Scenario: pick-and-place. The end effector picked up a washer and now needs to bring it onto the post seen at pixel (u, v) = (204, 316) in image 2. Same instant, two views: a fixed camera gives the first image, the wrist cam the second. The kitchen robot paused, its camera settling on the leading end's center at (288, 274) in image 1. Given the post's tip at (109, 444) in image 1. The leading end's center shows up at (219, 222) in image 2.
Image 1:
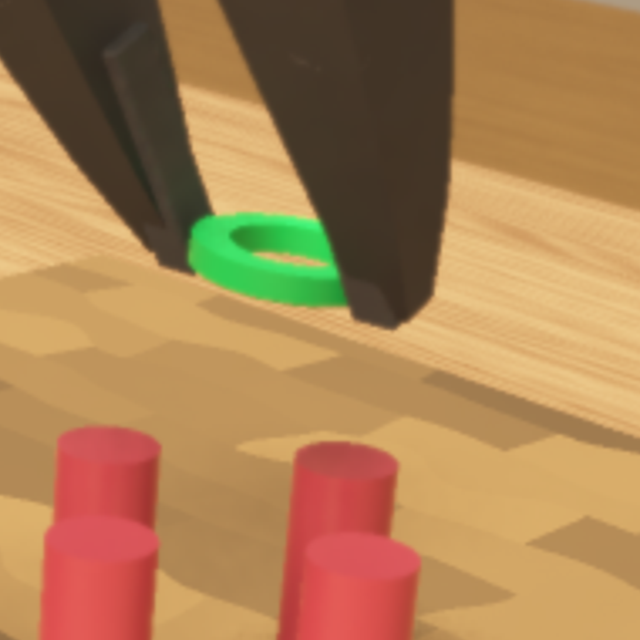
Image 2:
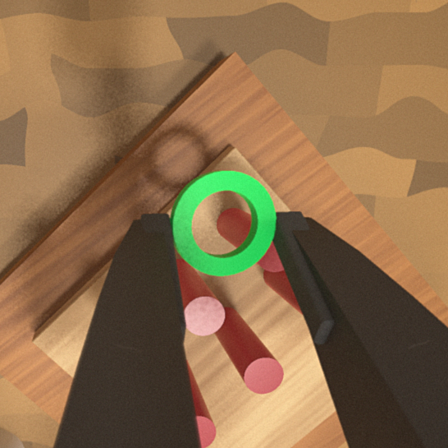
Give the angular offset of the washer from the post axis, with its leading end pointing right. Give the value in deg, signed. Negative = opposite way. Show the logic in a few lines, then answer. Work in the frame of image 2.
Leading end at (219, 222)
10 mm back along its center line: (234, 228)
If it were straight, that would be at (231, 230)
The difference has a component of 2.6 px right
At about 4.28 px/mm, that's 2.6 / 4.28 = 0.6 mm
Its rear end leans asin(0.6 / 10) = 3° that way, so its leading end points left
So: -3

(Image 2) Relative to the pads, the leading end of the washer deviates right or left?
left

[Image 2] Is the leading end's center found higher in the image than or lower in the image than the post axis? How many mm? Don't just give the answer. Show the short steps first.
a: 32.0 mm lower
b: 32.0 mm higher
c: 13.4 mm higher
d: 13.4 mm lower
Leading end at (219, 222), post at (204, 316)
Gap along the axis ≈ 15.7 mm
Pushed straight on, it lands at (204, 212)
Its miss has a component of 104.2 px up in the image
Scale that way ≈ 3.26 px/mm
Offset = 104.2 / 3.26 = 32.0 mm
So: b

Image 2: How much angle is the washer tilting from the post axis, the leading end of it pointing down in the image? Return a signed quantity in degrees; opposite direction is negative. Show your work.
Leading end at (219, 222)
10 mm back along its center line: (234, 228)
If it were straight, that would be at (231, 230)
The difference has a component of 1.6 px up in the image
At about 4.27 px/mm, that's 1.6 / 4.27 = 0.4 mm
Its rear end leans asin(0.4 / 10) = 2° that way, so its leading end points down in the image
So: 2
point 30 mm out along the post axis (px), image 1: (124, 204)
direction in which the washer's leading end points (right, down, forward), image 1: [-0.12, 0.91, 0.40]
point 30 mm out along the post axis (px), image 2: (234, 365)
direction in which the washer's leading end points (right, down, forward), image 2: [-0.10, -0.20, 0.97]
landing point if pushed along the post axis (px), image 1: (277, 389)

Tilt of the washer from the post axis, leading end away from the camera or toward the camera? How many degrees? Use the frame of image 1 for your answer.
away, 1°
